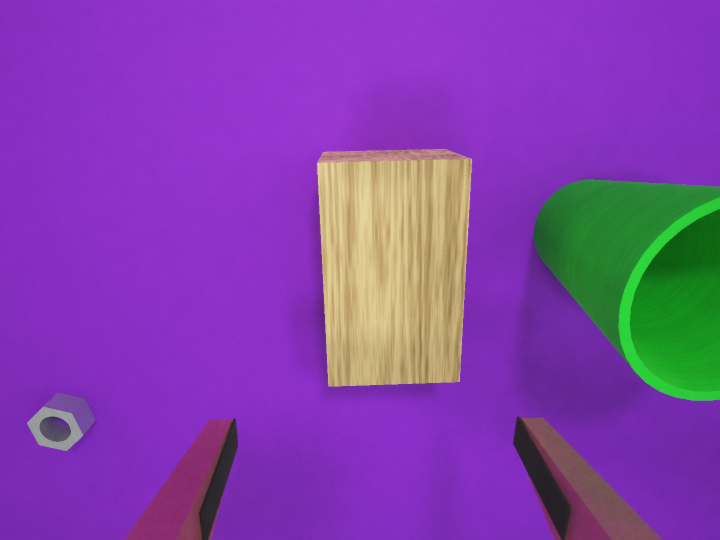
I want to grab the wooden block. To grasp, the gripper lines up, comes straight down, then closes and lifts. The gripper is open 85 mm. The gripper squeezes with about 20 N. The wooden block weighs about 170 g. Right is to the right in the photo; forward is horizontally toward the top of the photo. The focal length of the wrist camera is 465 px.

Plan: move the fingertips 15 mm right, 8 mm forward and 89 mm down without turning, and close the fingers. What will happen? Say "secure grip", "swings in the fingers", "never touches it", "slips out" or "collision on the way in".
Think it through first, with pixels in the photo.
Open fingertips: [308, 295] and [483, 296]
Their height above the table: 20 mm
Way in: clear.
The fingers overlap it by 30 mm from their tips.
Width at the pads: 58 mm
Once gripped, the pads press on it head-on.
Weight: about 170 g
Center of mass: [389, 262], 18 mm horizontally from the middle of where it's gripped
The pads can hold that.
Answer: secure grip

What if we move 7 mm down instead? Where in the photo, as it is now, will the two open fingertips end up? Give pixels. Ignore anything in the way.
[242, 417] and [506, 415]

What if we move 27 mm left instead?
[146, 434] and [426, 431]
